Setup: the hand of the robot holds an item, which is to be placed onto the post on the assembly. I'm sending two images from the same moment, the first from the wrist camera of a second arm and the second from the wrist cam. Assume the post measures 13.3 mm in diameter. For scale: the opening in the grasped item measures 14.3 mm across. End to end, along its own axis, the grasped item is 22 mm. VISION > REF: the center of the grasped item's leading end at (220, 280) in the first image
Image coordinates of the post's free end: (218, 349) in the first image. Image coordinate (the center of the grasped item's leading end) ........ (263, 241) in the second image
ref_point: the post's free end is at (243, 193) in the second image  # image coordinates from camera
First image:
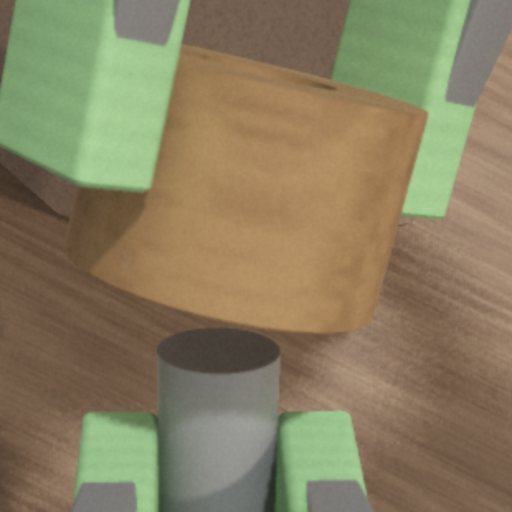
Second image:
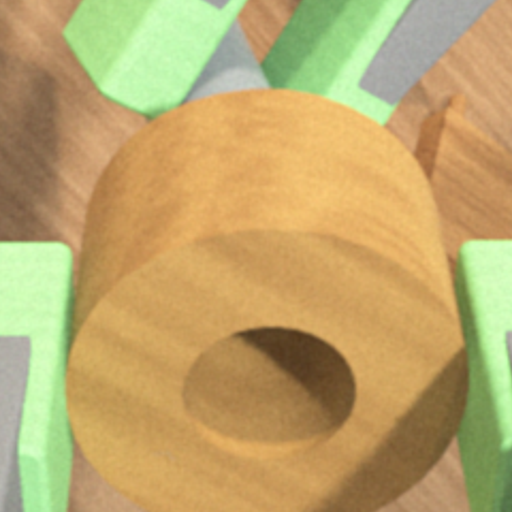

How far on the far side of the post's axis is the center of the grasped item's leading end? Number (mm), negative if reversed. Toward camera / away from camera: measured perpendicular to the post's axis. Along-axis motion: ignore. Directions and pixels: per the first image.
-0.1
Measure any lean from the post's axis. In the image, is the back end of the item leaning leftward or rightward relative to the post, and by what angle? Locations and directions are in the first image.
Rightward, 12°
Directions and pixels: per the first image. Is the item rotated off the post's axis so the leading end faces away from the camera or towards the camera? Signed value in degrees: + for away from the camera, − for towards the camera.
-5
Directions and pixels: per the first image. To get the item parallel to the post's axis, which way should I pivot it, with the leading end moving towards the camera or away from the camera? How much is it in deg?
Away, 5°
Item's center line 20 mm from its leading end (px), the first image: (264, 91)
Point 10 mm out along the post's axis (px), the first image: (219, 261)
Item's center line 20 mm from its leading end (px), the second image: (269, 379)
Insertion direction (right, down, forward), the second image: [-0.30, -0.60, 0.74]
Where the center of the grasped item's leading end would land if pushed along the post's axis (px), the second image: (243, 192)
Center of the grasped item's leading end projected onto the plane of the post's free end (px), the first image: (219, 350)
